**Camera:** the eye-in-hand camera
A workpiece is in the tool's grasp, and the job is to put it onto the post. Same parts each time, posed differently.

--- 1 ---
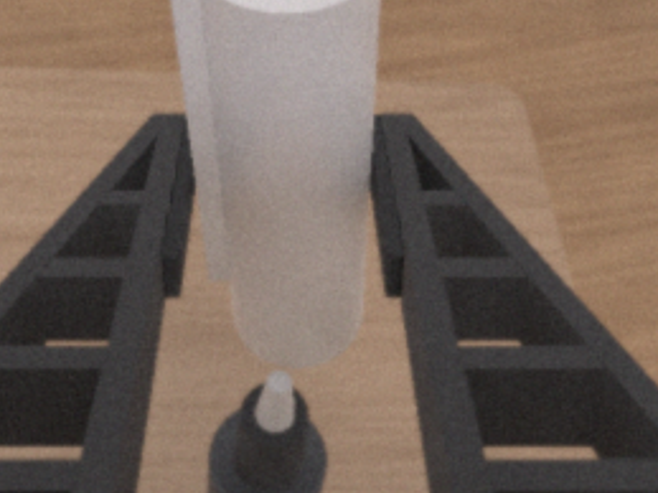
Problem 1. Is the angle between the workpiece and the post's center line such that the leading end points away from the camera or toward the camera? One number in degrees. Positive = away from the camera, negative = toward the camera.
1
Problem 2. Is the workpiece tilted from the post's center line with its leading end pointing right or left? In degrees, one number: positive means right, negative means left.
6
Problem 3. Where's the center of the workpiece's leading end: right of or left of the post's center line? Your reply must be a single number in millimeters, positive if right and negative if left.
1.0
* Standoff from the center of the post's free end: 27.9 mm

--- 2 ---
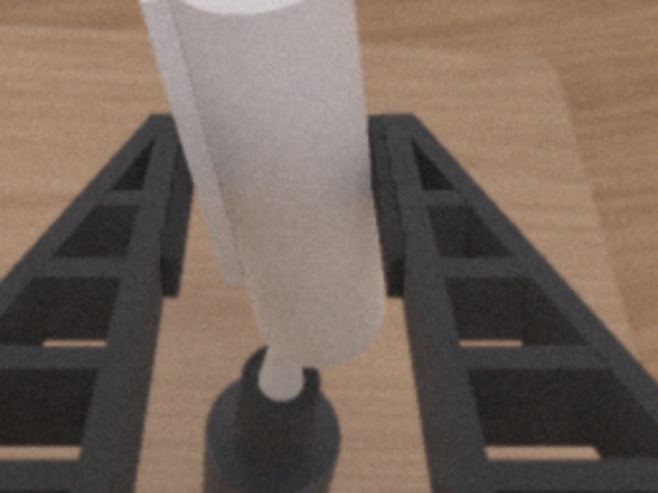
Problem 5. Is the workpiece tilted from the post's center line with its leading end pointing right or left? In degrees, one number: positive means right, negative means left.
11
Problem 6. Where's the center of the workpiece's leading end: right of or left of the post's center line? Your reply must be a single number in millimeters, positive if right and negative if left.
3.6
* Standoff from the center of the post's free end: 4.5 mm

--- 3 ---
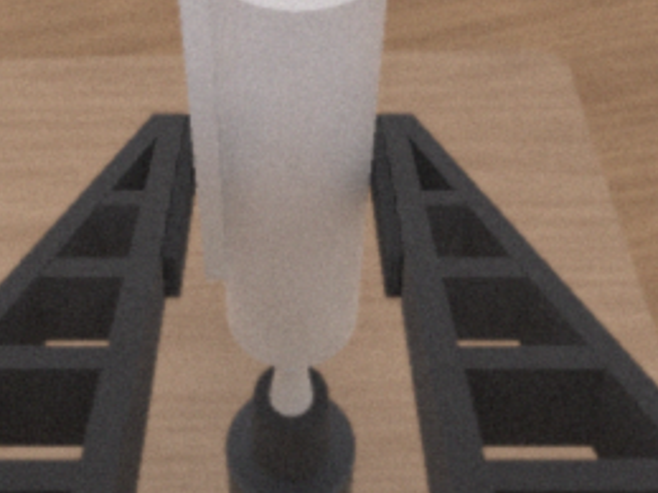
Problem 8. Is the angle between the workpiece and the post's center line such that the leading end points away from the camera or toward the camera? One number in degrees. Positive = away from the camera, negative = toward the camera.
0
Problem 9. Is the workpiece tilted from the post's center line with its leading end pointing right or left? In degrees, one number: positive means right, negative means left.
0
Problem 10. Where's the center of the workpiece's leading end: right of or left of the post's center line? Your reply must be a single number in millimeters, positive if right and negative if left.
0.0
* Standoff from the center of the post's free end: 11.9 mm

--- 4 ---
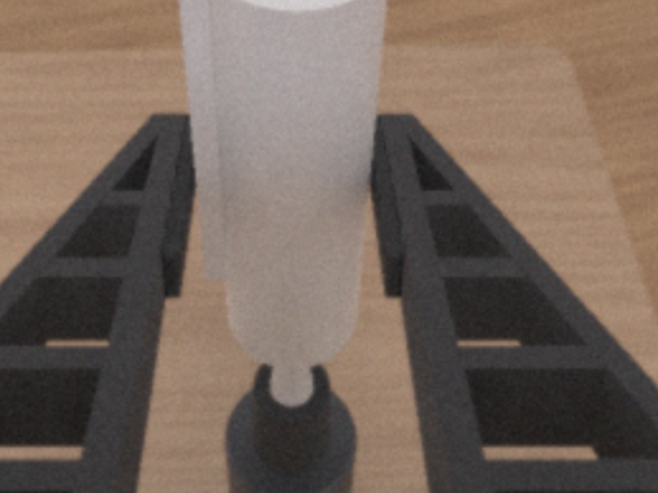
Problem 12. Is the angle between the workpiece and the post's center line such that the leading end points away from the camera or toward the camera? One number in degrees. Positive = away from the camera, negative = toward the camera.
0
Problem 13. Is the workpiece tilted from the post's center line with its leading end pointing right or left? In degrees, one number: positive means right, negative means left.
0
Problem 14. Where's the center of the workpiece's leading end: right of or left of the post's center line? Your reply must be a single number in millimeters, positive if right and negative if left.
0.0
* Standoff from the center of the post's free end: 9.1 mm

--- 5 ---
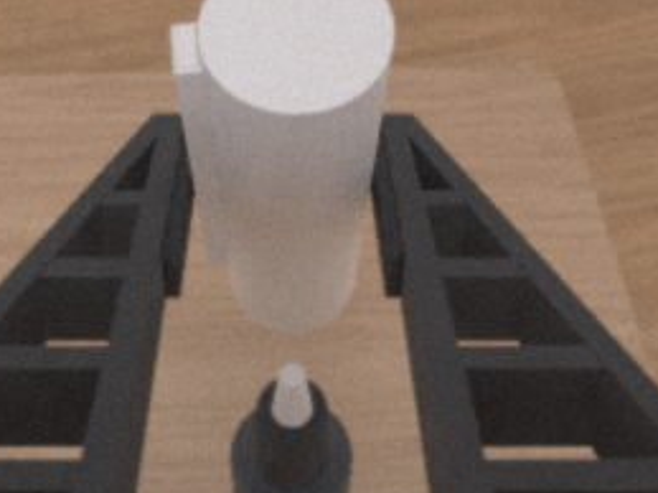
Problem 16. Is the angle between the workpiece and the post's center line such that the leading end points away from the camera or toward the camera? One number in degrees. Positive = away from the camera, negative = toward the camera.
14
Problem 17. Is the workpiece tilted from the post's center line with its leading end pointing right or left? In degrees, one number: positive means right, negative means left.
0
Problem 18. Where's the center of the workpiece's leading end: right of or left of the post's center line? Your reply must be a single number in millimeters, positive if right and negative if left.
-0.2
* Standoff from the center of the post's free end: 21.8 mm

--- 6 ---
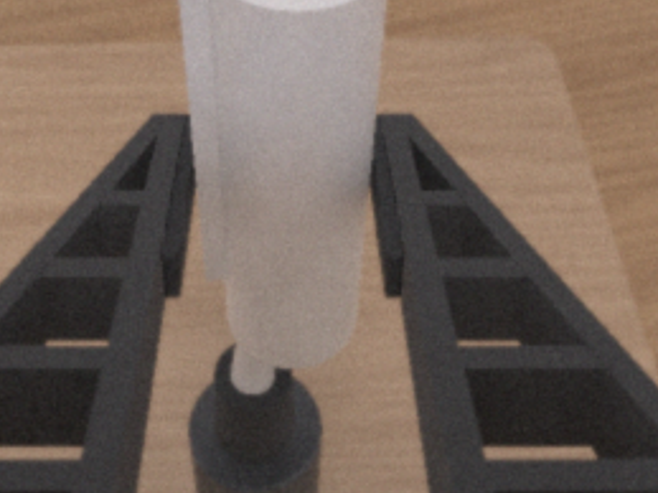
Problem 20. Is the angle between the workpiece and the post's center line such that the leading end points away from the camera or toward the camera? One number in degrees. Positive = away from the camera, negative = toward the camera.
0
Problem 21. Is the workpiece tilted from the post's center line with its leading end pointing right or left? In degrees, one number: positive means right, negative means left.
0
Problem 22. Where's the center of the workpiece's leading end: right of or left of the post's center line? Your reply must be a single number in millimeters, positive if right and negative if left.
5.3
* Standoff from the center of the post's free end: 6.2 mm

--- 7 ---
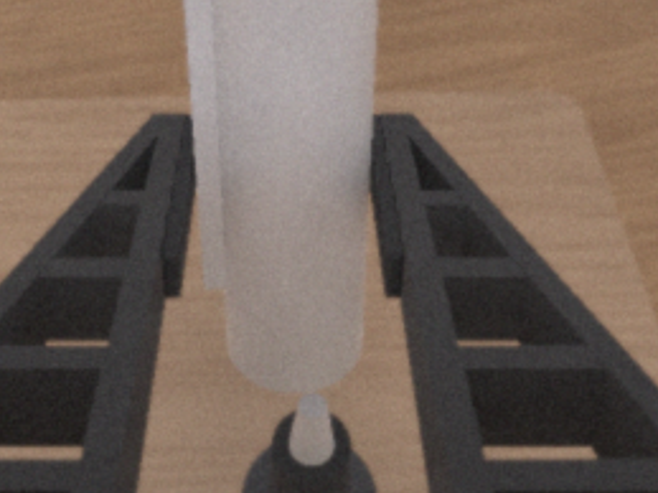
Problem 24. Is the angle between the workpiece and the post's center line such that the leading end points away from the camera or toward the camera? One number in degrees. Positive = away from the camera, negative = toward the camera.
-10
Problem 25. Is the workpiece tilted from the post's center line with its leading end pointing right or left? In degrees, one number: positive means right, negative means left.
1
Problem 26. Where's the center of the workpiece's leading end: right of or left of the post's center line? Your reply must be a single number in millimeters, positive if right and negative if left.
-2.5
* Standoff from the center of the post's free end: 12.7 mm

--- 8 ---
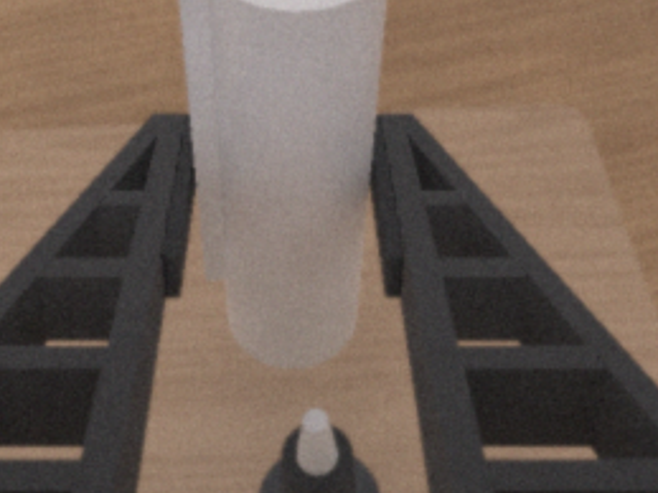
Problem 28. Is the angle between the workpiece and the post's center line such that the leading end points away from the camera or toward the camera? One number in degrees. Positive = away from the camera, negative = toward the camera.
3
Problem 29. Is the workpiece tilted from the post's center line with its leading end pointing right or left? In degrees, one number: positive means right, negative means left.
-2
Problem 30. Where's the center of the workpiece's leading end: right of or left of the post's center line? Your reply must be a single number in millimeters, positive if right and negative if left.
-2.4
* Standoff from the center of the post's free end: 25.5 mm
